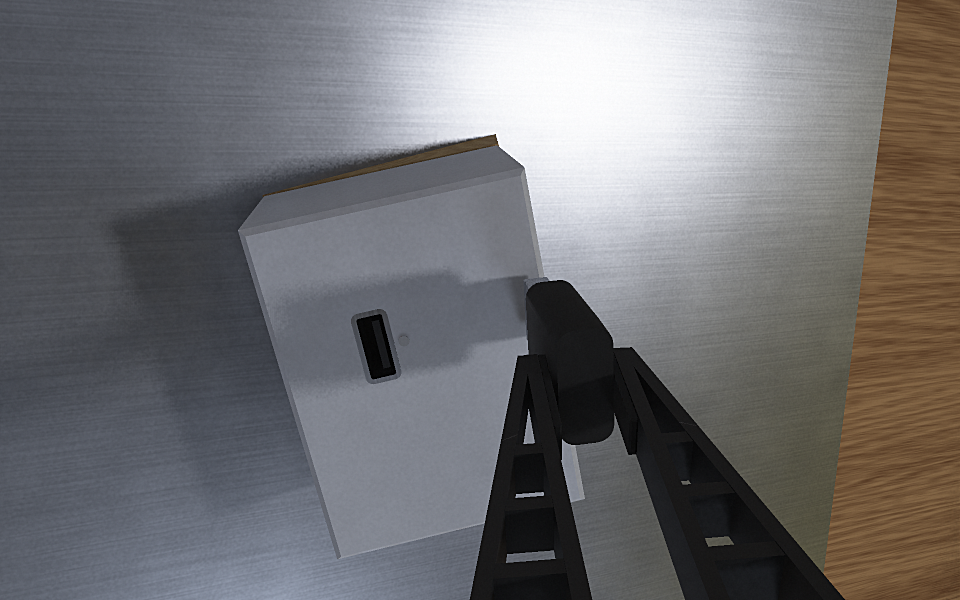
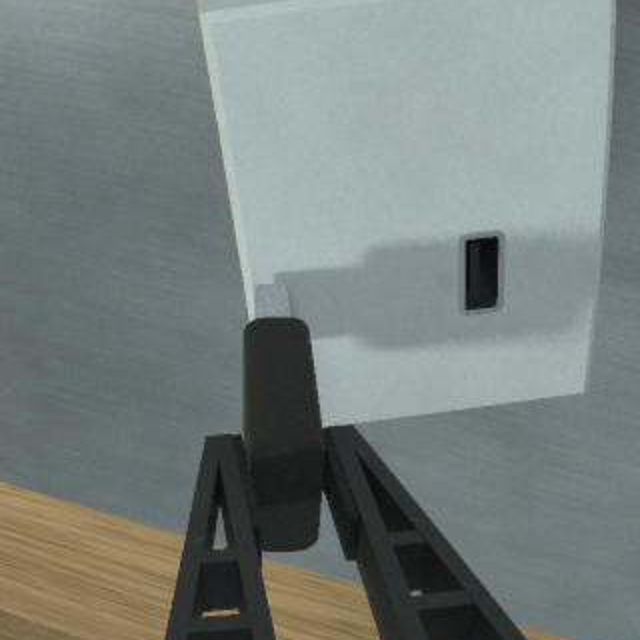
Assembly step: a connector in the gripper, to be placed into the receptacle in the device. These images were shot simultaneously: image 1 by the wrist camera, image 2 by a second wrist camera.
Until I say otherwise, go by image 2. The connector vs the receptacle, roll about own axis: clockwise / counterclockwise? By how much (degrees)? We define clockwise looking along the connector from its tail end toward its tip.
clockwise, 7°
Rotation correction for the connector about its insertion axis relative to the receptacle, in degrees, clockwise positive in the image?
-7
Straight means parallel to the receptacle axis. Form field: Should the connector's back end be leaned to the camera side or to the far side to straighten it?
The back end should be leaned 2° to the far side.
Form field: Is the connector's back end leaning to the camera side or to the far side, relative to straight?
The back end leans 2° to the camera side.
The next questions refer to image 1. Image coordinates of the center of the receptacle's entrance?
(376, 347)
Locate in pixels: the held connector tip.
(536, 308)
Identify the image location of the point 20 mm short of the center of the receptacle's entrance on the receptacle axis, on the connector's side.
(376, 389)
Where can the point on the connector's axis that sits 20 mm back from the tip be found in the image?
(562, 349)
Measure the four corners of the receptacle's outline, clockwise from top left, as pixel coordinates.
(355, 319), (381, 313), (396, 373), (371, 379)
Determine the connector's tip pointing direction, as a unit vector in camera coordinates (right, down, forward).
[-0.14, -0.32, 0.94]
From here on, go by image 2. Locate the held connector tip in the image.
(270, 318)
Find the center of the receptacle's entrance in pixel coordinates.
(481, 274)
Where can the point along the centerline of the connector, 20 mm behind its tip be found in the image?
(278, 413)
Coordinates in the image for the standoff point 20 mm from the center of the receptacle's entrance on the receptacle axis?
(516, 365)
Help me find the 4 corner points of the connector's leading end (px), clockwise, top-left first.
(254, 283), (287, 282), (285, 352), (253, 353)
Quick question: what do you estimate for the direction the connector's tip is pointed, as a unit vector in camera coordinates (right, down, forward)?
[0.03, -0.62, 0.79]
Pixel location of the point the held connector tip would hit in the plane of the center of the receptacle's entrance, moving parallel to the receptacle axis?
(269, 308)
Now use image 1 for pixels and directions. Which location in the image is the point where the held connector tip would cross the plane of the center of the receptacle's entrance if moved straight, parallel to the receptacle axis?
(534, 304)
